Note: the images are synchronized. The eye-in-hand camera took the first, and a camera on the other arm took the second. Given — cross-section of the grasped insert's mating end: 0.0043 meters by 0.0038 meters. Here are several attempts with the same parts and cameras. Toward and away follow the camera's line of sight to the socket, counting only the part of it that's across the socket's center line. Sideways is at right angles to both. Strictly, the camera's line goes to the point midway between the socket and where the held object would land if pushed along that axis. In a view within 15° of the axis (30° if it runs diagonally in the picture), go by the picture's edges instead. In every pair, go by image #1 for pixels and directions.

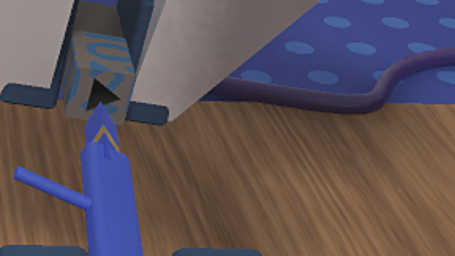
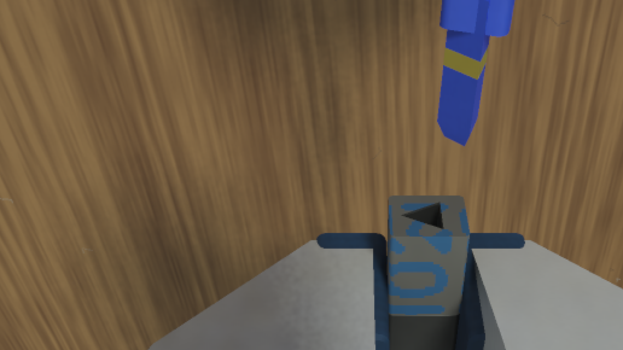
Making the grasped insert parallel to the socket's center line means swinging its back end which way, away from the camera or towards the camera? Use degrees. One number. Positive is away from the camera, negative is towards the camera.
-1
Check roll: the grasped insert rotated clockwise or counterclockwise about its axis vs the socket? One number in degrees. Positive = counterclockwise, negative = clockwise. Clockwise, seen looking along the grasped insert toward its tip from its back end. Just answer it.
-17
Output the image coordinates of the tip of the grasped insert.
(99, 112)

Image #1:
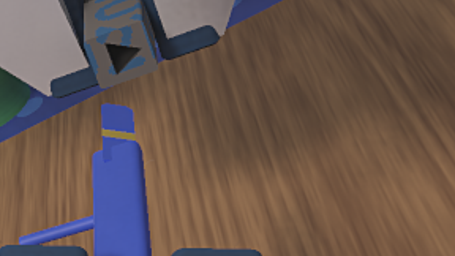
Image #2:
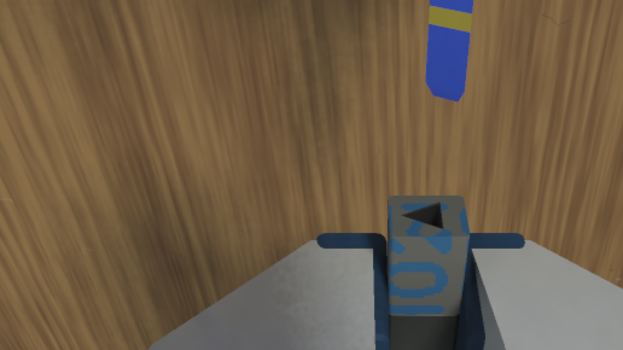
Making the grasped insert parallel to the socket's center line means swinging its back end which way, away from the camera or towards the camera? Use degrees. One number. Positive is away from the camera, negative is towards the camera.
0
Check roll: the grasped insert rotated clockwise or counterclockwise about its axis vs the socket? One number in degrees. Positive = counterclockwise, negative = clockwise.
-1
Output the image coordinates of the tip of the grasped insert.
(114, 110)

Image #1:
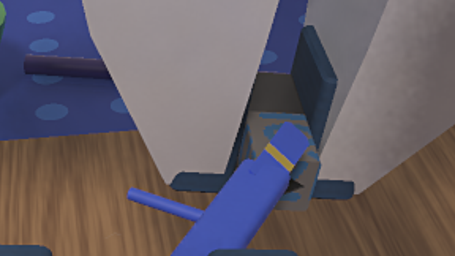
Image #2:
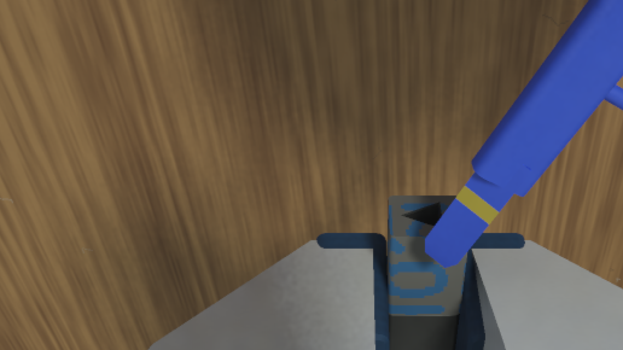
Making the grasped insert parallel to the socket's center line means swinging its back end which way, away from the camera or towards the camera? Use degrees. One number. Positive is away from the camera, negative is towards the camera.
13
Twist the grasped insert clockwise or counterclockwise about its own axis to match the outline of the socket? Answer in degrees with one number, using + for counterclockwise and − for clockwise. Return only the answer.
-3
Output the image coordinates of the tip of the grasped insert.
(294, 133)
